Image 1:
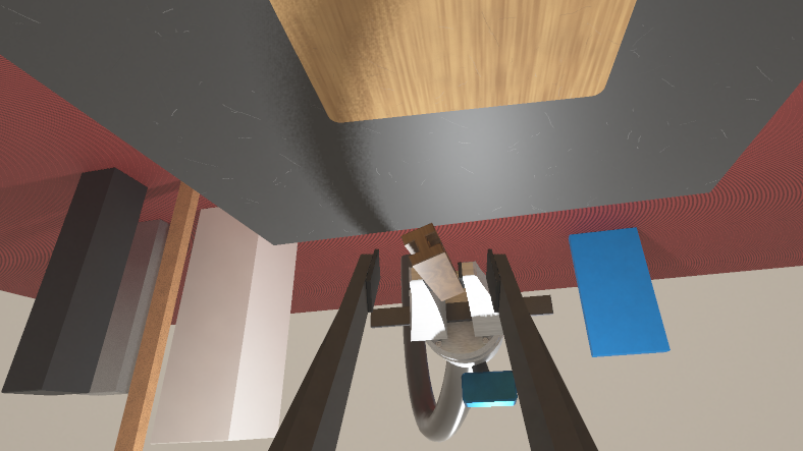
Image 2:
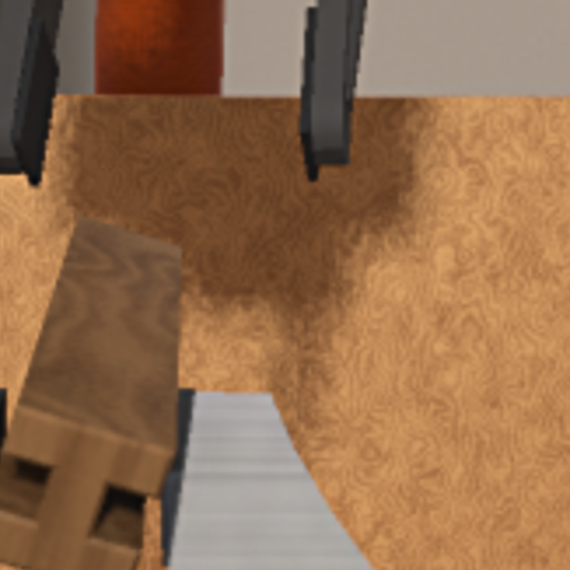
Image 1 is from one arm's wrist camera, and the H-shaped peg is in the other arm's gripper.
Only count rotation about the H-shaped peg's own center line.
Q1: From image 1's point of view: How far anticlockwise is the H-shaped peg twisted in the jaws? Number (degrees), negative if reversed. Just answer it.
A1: +18
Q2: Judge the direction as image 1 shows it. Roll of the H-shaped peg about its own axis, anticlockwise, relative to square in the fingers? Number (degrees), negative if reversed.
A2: +18
